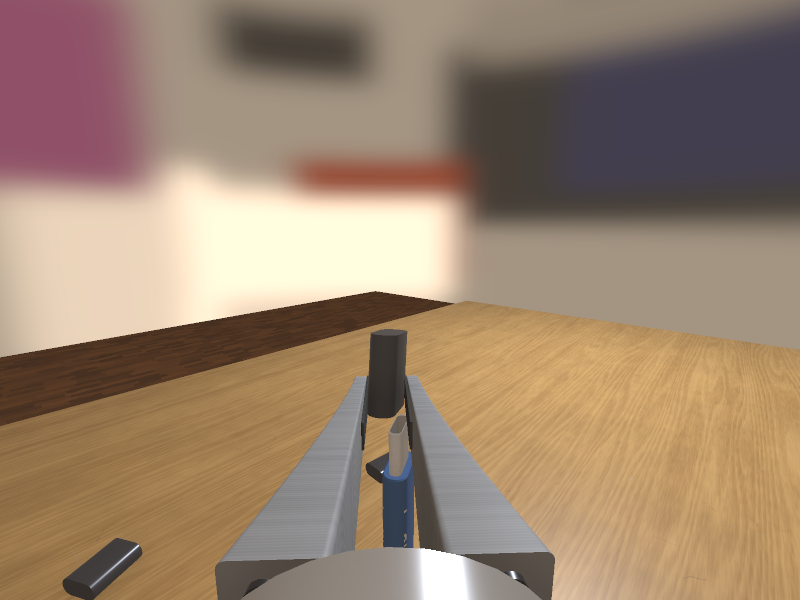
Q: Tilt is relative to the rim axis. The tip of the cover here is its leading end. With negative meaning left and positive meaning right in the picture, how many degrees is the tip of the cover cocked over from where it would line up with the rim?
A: -3°
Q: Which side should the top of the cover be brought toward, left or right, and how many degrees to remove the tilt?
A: Left, 3°
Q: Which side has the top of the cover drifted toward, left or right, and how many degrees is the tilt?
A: Right, 3°
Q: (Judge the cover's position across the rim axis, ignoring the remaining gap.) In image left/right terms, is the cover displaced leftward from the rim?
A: Yes
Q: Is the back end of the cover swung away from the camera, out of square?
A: Yes
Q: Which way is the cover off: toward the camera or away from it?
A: Toward the camera, 16.8 mm.
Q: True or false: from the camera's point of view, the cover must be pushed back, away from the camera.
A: True
